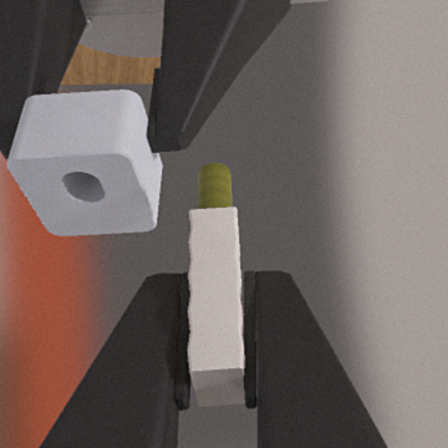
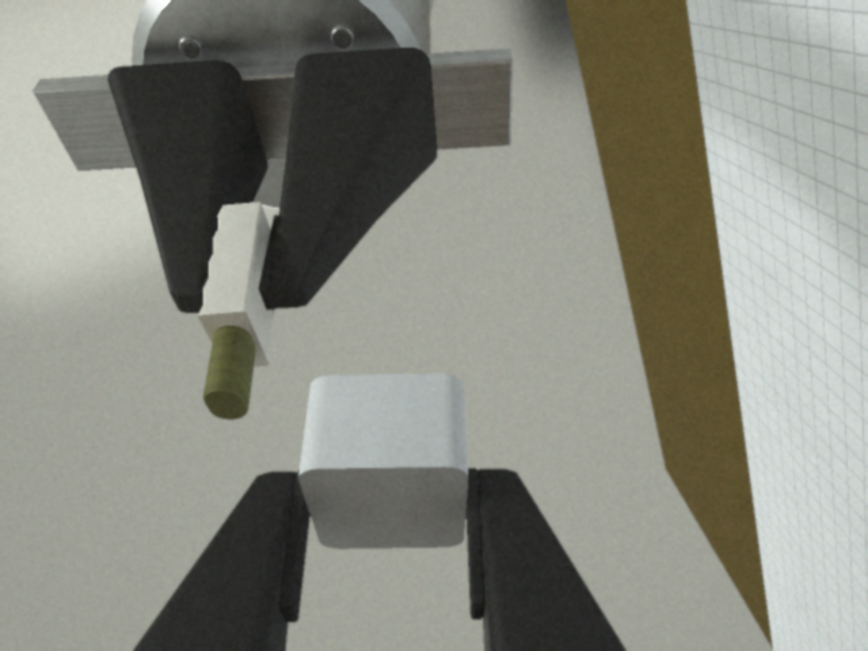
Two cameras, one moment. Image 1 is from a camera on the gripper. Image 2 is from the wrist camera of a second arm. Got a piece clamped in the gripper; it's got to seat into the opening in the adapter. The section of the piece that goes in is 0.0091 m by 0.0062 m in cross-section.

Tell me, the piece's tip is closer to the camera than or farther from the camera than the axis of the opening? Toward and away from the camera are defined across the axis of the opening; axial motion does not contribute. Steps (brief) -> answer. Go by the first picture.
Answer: The first picture: tip at (214, 177), opening at (83, 187)
The second picture: tip at (225, 405), opening at (386, 410)
Let g be the gap along the axis, d the offset away from the first picture's camera, and s the offset to the right in the first picture
s ≈ 24.5 mm
In the first picture it looks -6.1 mm out along the axis: 0.82 g + 0.57 d - 0.07 s = -6.1
In the second picture it looks 0.0 mm out along the axis: 0.84 g - 0.51 d - 0.19 s = 0.0
Solving: g = 0.5 mm, d = -8.4 mm
=> closer
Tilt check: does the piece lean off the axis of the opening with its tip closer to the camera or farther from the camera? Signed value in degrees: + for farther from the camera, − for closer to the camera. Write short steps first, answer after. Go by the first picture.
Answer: If it were straight, the piece would be seen about 53° from end-on
It's seen about 51° from end-on
Its tail end leans 53 - 51 = 2° closer to the camera, so its tip points farther from the camera
=> +2
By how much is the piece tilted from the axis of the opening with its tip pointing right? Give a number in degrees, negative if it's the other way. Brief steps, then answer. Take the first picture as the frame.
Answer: Tip at (214, 177)
30 mm back along its center line: (217, 322)
If it were straight, that would be at (209, 325)
The difference has a component of 7.4 px right
At about 6.17 px/mm, that's 7.4 / 6.17 = 1.2 mm
Its tail end leans asin(1.2 / 30) = 2° that way, so its tip points left
=> -2
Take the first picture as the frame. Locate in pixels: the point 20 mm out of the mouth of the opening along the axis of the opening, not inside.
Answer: (65, 280)
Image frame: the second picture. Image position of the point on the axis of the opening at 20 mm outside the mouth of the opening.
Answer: (390, 317)
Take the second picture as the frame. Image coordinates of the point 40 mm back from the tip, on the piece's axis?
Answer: (251, 233)
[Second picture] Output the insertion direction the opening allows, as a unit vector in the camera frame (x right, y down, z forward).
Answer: [0.02, 0.77, -0.64]
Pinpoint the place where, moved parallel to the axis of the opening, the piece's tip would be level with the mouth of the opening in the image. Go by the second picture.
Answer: (225, 407)
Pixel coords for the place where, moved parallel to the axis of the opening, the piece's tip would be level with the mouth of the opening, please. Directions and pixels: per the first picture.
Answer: (214, 175)
